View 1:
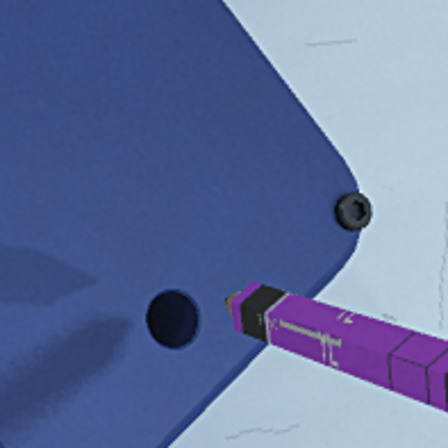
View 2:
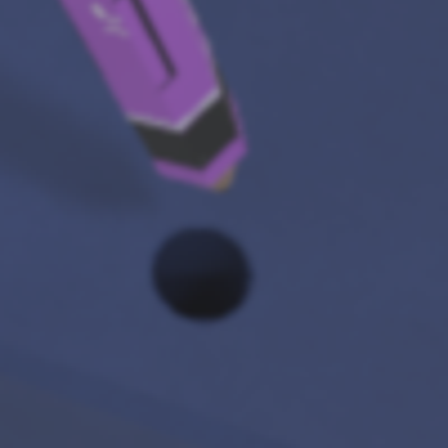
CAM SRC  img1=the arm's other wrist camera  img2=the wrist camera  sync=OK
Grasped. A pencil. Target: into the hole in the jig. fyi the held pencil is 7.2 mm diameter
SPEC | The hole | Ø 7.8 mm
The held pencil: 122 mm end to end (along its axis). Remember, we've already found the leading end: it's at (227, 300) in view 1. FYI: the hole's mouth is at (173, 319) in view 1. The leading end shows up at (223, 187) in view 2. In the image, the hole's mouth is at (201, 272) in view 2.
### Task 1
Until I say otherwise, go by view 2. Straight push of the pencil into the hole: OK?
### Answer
No. Tilt the pencil's back end 15° right and 6° away from the camera, pivoting on its leading end. Shift the pencil 0.8 mm towards the camera. Then slide it straight in.
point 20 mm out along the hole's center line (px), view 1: (243, 300)
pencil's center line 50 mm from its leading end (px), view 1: (403, 361)
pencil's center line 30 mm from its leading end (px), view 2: (140, 28)
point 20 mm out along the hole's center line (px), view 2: (228, 182)
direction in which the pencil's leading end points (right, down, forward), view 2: [0.27, 0.45, 0.85]
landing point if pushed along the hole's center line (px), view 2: (200, 262)
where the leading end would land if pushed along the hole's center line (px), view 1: (168, 316)
